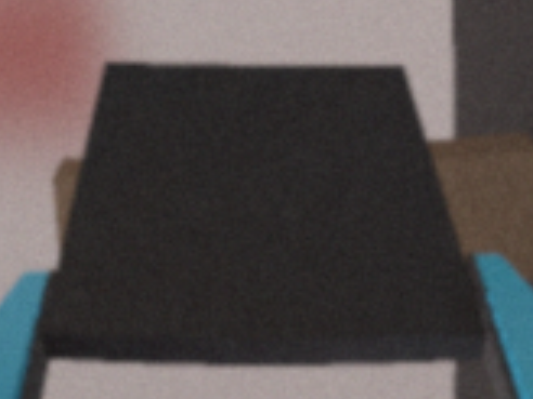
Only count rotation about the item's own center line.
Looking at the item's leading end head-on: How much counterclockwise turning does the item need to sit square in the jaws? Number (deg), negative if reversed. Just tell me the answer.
-3
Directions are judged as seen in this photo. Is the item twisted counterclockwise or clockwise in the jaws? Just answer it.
Clockwise
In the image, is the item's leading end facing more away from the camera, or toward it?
Away
